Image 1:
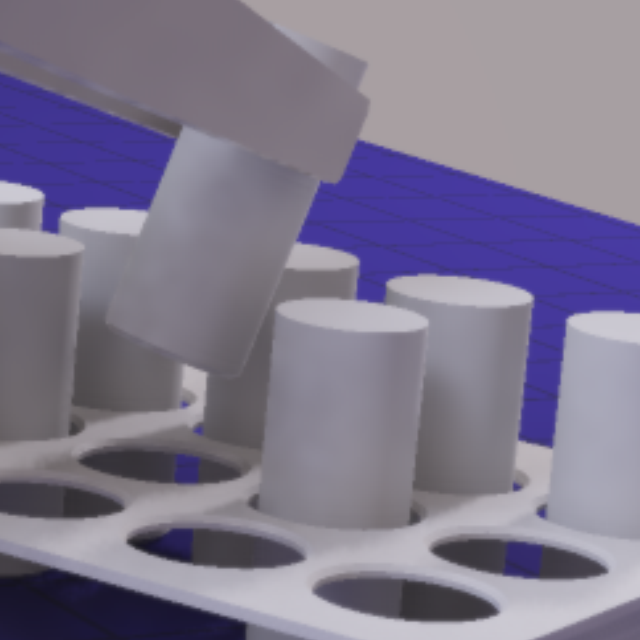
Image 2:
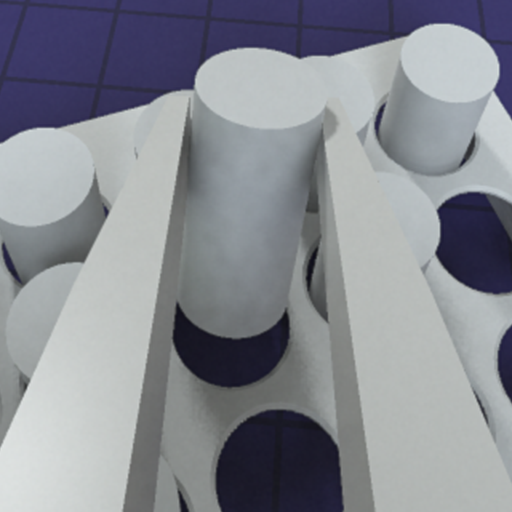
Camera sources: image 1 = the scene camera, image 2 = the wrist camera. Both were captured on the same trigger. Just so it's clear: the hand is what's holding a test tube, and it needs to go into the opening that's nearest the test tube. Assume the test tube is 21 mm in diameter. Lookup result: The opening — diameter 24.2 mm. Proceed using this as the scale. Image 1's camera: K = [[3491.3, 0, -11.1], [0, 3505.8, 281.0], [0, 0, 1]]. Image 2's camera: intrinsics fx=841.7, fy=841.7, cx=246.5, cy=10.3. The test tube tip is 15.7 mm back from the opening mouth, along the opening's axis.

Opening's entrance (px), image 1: [161, 460]
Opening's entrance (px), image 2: [230, 323]
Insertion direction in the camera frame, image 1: [-0.07, 0.98, 0.20]
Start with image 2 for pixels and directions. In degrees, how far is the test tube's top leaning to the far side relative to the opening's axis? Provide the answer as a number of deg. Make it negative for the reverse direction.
19
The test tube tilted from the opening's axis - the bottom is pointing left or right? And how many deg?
Left, 4°
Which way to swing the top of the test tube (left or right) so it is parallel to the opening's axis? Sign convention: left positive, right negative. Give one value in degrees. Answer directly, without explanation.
4
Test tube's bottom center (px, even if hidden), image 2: [231, 293]
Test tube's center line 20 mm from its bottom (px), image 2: [242, 216]
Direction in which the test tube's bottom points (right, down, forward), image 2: [-0.11, 0.85, 0.52]
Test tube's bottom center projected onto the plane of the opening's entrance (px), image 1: [160, 460]
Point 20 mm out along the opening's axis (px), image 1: [172, 324]
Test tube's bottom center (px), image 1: [169, 353]
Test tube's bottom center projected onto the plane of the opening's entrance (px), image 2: [230, 323]
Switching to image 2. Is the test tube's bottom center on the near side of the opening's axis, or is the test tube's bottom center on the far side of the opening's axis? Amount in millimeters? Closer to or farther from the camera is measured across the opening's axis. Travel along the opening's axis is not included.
0.0 mm
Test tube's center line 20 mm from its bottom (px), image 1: [223, 223]
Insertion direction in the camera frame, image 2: [-0.03, 0.64, 0.77]
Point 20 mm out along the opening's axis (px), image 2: [232, 284]
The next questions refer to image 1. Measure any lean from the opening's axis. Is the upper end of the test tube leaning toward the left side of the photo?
No
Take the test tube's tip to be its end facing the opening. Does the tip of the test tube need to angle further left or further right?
Further right
